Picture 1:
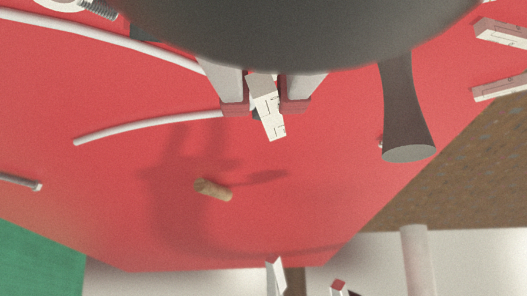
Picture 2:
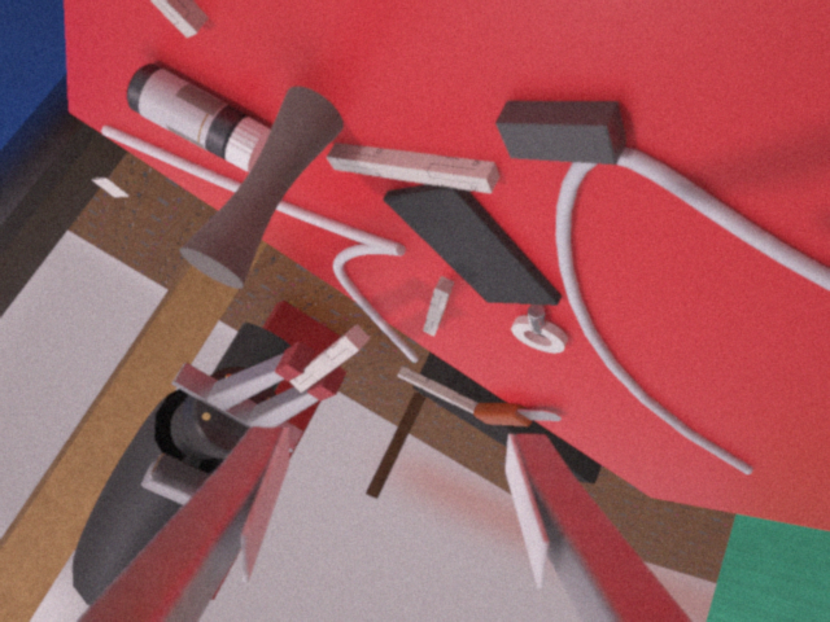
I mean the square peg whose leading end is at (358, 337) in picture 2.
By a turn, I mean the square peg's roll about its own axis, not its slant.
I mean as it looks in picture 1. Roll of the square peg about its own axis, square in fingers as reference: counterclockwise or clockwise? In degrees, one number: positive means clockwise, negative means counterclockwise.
-17

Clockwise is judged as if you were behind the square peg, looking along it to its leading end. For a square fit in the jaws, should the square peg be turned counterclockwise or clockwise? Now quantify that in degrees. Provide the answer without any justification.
Clockwise, 17°

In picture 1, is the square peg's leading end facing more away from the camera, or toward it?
Away

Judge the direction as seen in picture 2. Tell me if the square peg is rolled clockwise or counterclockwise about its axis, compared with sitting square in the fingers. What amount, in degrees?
Clockwise, 17°
